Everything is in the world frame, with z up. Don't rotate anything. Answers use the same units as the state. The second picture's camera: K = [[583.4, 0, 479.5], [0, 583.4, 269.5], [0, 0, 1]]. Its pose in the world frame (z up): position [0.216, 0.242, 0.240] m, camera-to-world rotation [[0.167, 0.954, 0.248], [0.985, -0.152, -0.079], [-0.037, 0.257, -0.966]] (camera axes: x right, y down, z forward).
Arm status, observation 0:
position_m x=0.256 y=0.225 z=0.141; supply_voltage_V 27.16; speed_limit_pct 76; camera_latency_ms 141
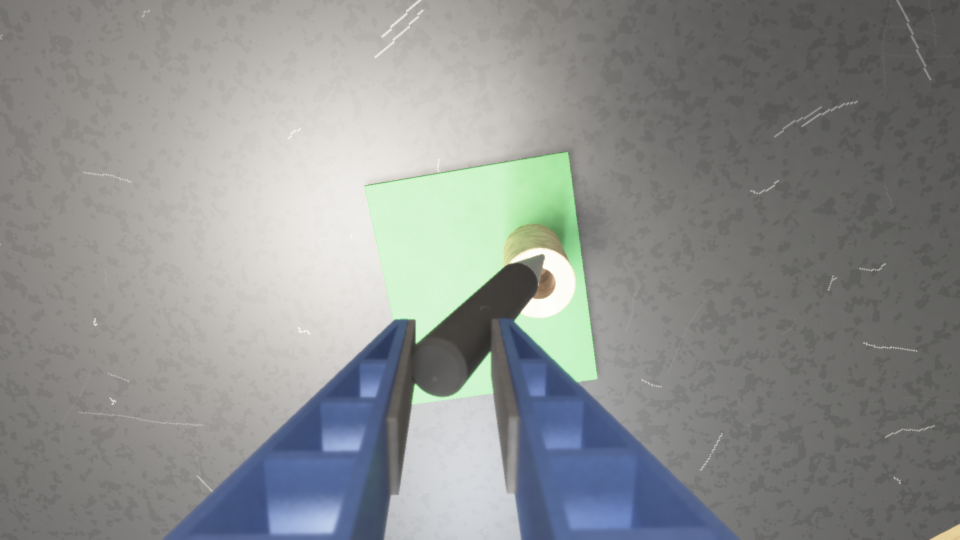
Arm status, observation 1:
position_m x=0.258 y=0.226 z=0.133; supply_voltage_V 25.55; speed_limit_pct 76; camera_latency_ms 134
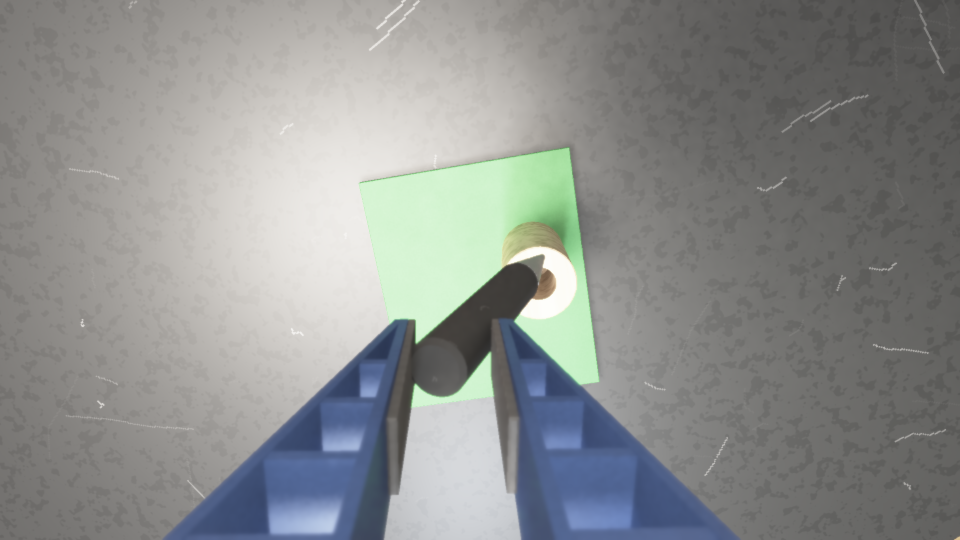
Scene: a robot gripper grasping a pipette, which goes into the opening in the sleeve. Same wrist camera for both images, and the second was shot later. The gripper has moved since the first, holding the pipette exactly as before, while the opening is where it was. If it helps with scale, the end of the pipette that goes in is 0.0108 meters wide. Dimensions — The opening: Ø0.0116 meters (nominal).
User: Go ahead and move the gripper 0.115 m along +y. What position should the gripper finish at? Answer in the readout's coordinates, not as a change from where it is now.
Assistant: x=0.258 y=0.341 z=0.133
